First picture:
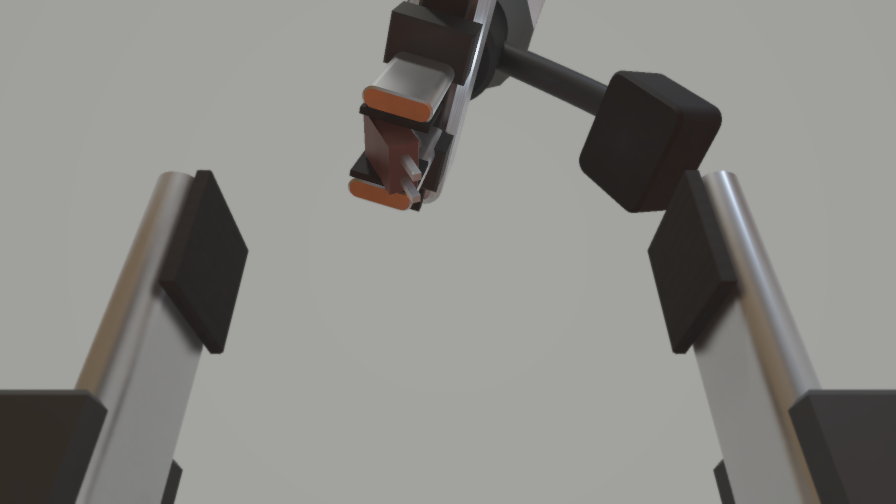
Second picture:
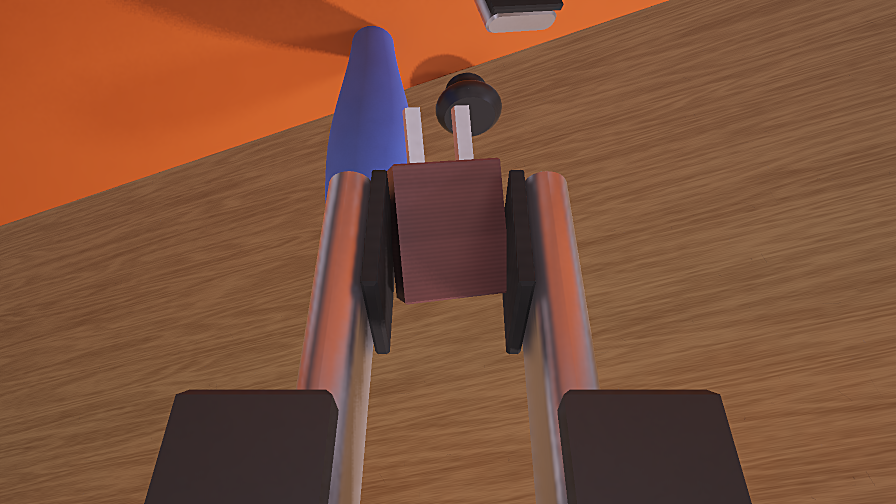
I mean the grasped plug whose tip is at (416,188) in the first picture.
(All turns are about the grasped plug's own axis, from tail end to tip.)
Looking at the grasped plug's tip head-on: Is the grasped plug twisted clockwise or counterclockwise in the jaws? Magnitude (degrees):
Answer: counterclockwise, 13°
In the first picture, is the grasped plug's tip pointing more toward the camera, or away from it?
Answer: toward
